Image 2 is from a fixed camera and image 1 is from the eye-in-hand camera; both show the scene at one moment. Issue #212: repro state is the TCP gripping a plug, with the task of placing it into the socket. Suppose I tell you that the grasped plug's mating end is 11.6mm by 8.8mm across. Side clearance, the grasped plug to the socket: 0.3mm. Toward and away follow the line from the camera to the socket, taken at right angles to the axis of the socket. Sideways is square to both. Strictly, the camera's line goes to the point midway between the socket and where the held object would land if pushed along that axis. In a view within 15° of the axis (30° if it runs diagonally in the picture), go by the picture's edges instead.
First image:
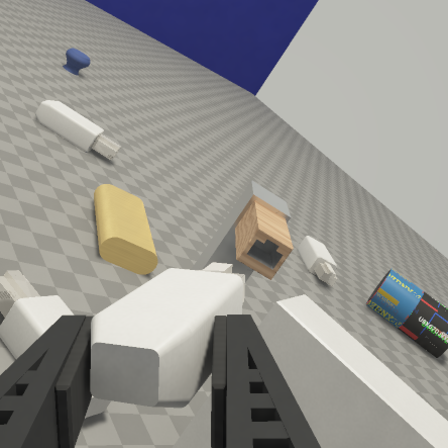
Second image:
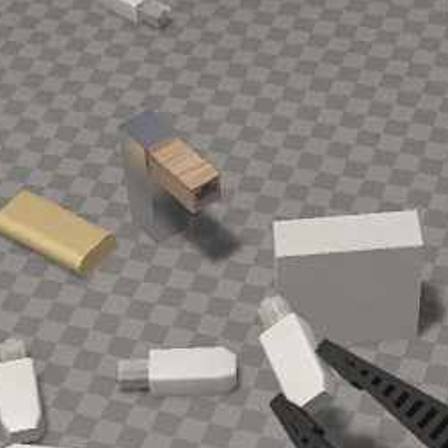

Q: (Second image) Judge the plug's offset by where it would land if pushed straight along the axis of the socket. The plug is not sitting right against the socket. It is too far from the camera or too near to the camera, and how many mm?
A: Too near to the camera, by 25.8 mm.
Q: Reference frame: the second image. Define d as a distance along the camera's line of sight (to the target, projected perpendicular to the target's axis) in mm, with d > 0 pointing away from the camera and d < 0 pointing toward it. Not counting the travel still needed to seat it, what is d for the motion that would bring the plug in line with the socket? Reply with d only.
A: 25.8
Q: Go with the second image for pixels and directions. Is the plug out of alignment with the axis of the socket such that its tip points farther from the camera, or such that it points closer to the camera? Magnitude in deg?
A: Farther, 9 degrees
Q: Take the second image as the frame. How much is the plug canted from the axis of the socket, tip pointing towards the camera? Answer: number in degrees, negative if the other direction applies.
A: -9
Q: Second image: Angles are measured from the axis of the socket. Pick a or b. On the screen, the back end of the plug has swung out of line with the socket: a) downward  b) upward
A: a
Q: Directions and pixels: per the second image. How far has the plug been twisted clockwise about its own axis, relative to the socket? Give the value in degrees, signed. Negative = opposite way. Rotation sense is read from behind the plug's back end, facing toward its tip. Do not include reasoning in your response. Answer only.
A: -32
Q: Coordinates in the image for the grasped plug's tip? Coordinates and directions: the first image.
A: x=222, y=285
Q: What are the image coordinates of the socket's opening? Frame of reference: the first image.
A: x=264, y=254
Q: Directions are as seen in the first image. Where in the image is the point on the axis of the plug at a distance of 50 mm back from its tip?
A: x=136, y=363
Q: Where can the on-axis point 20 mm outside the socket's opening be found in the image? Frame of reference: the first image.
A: x=268, y=276
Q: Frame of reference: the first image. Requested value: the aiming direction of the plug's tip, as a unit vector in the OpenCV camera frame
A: [0.23, -0.05, 0.97]
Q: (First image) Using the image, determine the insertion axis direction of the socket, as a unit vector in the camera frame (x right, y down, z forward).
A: [-0.05, -0.23, 0.97]
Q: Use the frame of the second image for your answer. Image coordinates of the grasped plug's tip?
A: x=271, y=305
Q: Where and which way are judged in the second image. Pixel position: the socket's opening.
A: x=206, y=194
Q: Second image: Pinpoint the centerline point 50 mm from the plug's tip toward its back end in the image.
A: x=313, y=394
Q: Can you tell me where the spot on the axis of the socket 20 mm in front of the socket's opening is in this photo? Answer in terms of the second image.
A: x=233, y=216
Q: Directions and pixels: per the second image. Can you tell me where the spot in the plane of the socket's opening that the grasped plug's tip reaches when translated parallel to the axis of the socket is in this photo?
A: x=154, y=199
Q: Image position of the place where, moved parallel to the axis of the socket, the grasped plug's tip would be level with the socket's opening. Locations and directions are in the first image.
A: x=223, y=187
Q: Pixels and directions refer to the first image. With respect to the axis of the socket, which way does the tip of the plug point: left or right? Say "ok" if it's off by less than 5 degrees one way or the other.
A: Right
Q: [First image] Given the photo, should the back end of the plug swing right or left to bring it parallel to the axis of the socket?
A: Right
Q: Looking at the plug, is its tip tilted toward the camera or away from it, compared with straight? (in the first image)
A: away
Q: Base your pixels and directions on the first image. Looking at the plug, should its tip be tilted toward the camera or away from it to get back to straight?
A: toward
